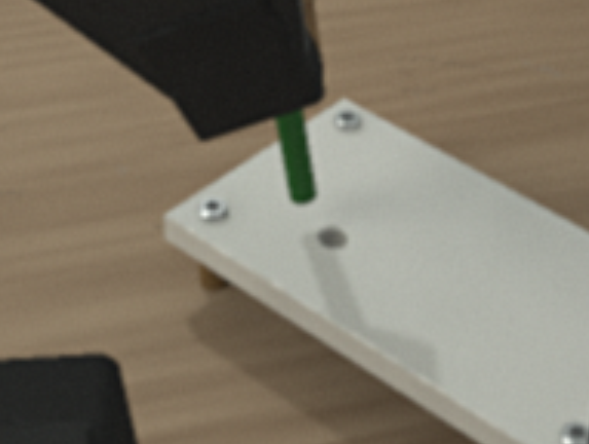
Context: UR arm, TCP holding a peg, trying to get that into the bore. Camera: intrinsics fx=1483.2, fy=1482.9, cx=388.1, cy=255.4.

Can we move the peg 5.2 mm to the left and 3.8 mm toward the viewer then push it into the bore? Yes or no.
No. That move goes the wrong way. Tilt the peg's tail end 8° to the right and 7° away from the viewer, pivoting on its lower end. Move the peg 5.2 mm to the right and 3.8 mm toward the viewer. Then slide it straight in.
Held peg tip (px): [303, 194]
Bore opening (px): [334, 237]
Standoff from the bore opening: 5.3 mm
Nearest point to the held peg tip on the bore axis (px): [335, 211]
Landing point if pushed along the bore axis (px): [302, 220]
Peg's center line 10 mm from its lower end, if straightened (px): [304, 144]
